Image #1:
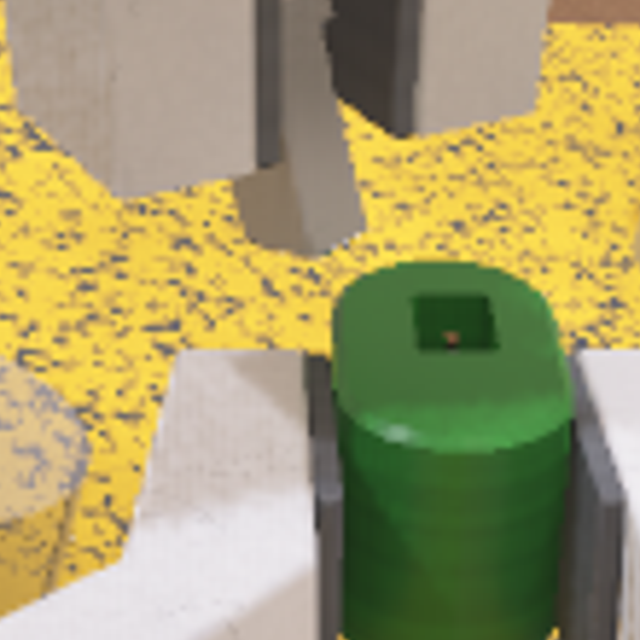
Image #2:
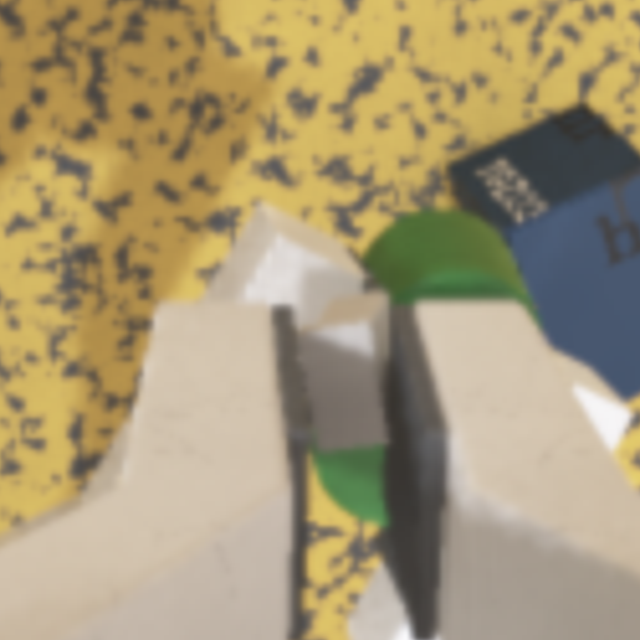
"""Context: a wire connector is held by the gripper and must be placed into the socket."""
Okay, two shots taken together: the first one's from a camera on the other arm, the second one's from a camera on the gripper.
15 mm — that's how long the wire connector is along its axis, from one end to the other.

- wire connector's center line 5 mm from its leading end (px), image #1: [287, 161]
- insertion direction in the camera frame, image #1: [0.00, 0.85, 0.53]
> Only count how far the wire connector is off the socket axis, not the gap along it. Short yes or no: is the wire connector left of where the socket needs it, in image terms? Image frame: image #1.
Yes
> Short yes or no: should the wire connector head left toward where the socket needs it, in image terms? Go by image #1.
No
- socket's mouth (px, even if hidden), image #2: [448, 383]
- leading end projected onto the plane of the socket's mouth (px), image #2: [360, 316]
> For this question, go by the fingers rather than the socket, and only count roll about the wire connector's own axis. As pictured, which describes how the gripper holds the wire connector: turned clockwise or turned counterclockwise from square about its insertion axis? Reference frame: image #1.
It's held turned counterclockwise from square.
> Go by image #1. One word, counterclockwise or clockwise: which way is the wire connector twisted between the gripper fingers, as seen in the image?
counterclockwise
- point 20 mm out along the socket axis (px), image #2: [481, 494]
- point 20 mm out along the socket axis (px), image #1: [470, 3]
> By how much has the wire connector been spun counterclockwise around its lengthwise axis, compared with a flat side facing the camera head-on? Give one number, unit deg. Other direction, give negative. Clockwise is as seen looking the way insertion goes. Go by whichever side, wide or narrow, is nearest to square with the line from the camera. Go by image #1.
34
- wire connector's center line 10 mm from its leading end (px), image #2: [351, 369]
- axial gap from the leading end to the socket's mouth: 4.8 mm
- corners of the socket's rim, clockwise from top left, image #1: [410, 294], [489, 294], [500, 352], [417, 352]
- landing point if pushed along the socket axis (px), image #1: [305, 309]
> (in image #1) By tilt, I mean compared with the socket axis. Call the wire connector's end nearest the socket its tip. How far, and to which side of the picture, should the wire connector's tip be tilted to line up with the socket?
14° to the left
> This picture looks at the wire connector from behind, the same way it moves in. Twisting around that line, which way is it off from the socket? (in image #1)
Counterclockwise.
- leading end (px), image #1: [306, 237]
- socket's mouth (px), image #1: [454, 322]
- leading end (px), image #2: [365, 339]
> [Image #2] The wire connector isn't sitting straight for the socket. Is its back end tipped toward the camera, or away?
Toward
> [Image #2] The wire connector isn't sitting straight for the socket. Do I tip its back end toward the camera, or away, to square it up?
Away
